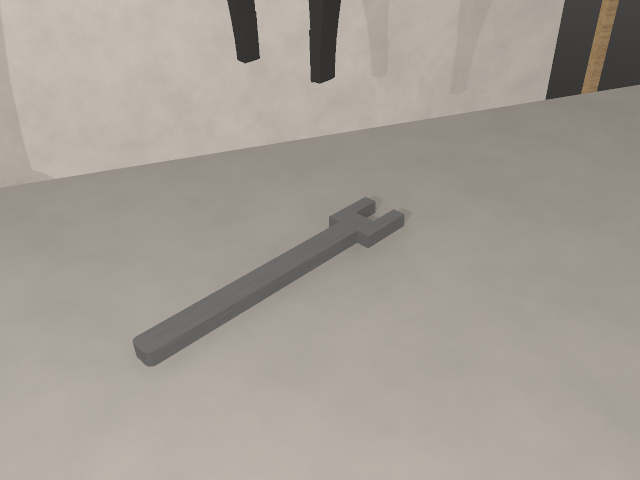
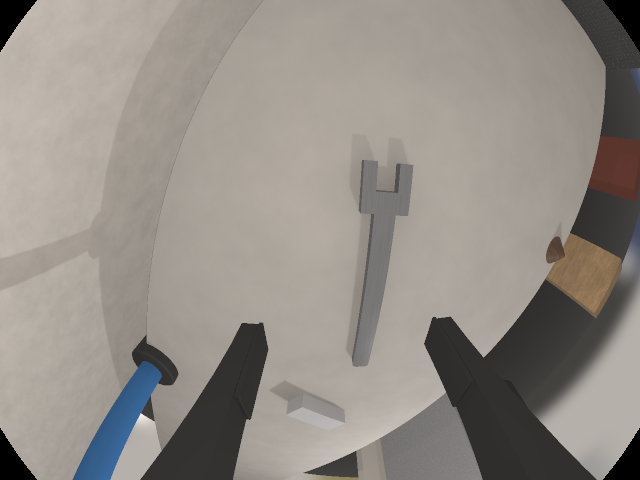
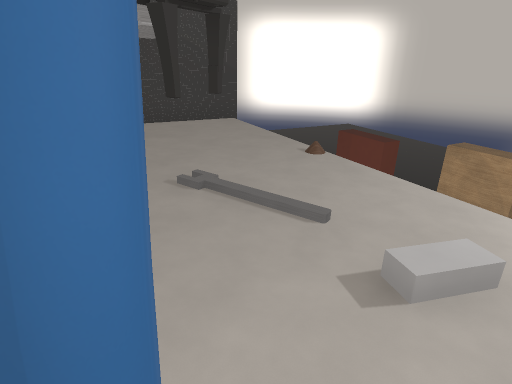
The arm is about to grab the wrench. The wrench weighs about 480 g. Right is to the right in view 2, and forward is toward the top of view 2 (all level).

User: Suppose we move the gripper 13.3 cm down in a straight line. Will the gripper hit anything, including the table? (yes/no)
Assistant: yes
